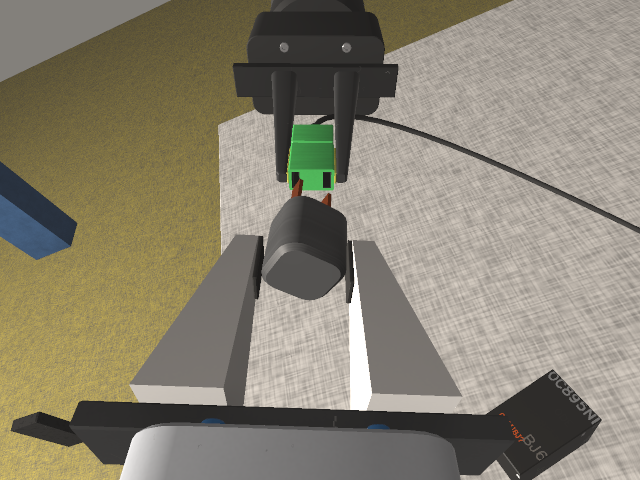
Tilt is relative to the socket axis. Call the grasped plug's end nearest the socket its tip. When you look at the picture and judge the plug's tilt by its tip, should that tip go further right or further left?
The tip should go further left.
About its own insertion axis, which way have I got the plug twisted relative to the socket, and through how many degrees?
Clockwise, through 31 degrees.
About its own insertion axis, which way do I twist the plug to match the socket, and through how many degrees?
Counterclockwise, through 31 degrees.
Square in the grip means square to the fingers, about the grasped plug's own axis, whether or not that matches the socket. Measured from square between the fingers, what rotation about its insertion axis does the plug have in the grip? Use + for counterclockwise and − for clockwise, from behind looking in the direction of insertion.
-27°
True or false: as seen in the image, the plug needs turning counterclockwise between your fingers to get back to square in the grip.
True
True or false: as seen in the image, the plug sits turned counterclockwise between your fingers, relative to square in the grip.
False
